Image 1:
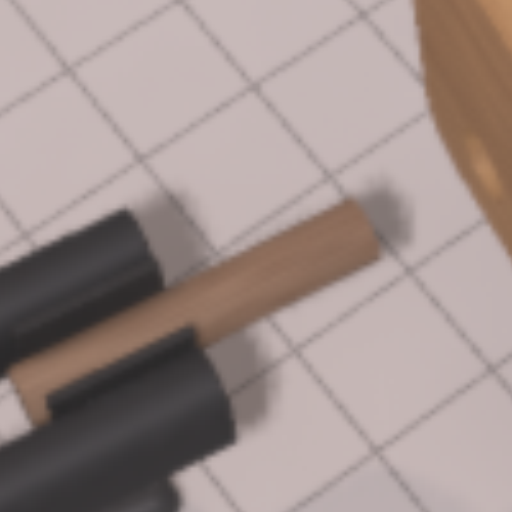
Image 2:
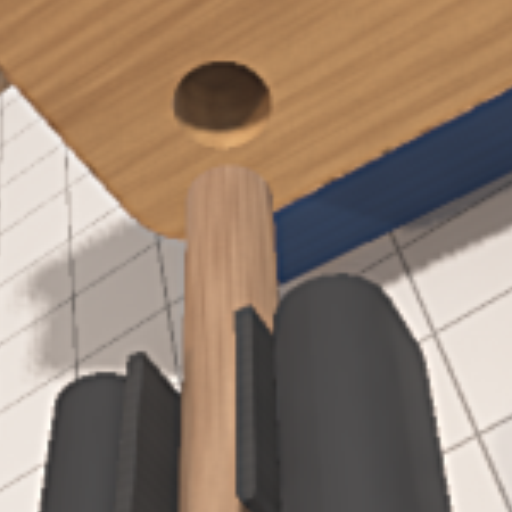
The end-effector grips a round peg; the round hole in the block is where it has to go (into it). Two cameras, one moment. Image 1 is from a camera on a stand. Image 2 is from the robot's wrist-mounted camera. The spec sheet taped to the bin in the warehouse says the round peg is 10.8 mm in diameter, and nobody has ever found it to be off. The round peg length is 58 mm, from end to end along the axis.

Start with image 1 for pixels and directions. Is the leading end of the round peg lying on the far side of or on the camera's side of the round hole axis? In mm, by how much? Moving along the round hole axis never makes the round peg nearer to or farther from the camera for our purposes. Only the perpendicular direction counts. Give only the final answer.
far side, 0.7 mm
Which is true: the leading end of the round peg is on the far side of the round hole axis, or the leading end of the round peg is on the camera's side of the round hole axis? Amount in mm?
far side, 0.7 mm
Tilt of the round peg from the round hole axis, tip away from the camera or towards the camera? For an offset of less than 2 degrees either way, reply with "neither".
neither
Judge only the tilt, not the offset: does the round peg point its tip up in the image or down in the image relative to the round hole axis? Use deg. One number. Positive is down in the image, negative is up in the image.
0
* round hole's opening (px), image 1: (482, 163)
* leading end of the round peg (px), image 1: (366, 227)
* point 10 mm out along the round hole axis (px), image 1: (425, 192)
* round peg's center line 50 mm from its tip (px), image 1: (71, 376)
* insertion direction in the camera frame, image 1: [0.87, -0.38, 0.31]
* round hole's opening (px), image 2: (222, 105)
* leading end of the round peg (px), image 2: (229, 201)
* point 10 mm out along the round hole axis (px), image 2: (222, 147)
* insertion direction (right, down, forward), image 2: [0.00, -0.73, 0.68]
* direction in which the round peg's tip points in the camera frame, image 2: [-0.01, -0.74, 0.68]
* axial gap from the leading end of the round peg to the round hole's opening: 20.7 mm
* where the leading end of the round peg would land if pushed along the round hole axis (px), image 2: (228, 110)
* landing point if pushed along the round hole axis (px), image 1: (483, 169)
